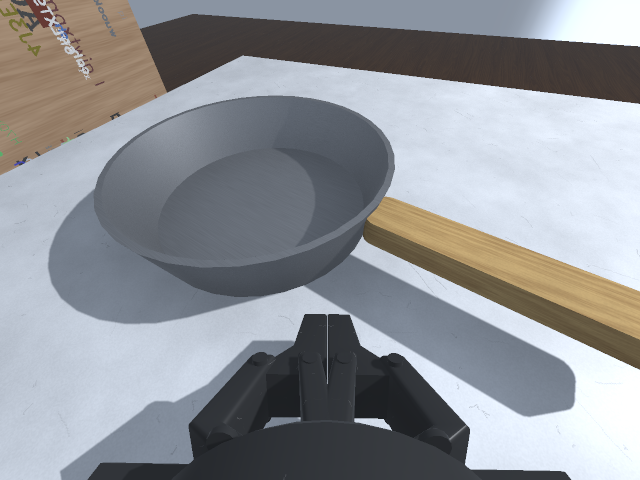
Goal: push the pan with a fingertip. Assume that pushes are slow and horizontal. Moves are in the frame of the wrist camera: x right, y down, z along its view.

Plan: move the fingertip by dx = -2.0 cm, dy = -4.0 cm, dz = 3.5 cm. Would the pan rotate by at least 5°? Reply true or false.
false

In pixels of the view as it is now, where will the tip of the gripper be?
(288, 237)

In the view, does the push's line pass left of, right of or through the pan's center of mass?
Through it

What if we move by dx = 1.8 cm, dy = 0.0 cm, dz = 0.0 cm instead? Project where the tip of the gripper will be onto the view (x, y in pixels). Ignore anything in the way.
(369, 330)
